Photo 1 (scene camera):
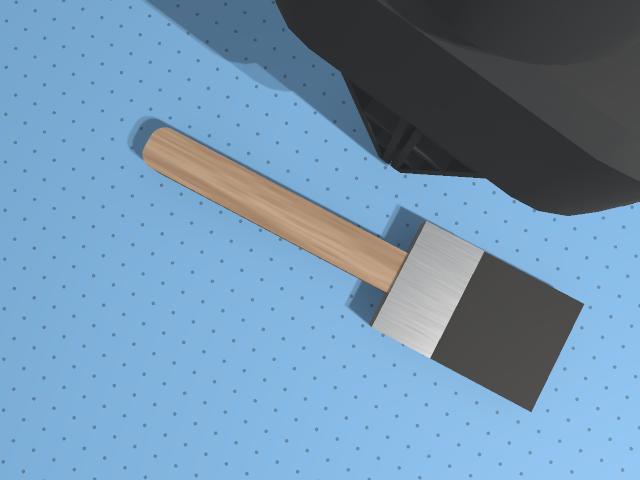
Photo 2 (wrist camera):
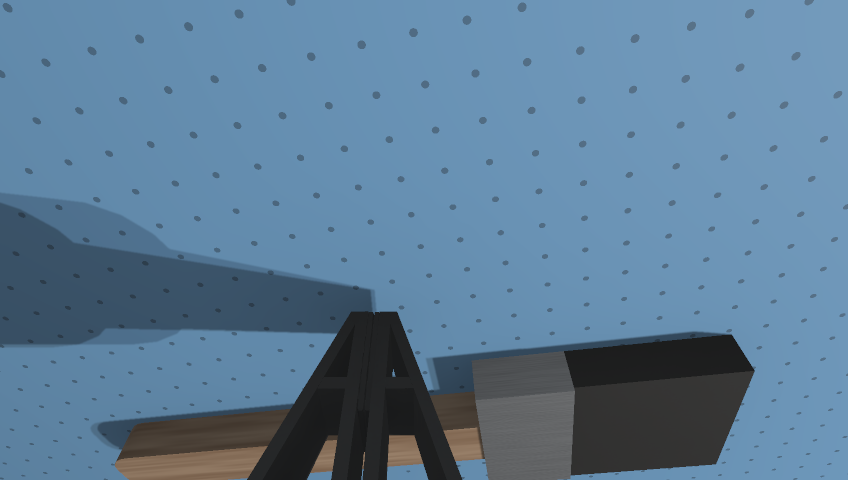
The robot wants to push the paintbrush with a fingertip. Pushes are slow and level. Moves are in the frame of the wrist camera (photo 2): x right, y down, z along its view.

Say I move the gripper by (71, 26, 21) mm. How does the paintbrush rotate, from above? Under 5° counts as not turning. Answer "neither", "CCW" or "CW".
CW

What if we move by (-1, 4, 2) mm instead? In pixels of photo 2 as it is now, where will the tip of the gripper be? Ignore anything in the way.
(374, 350)
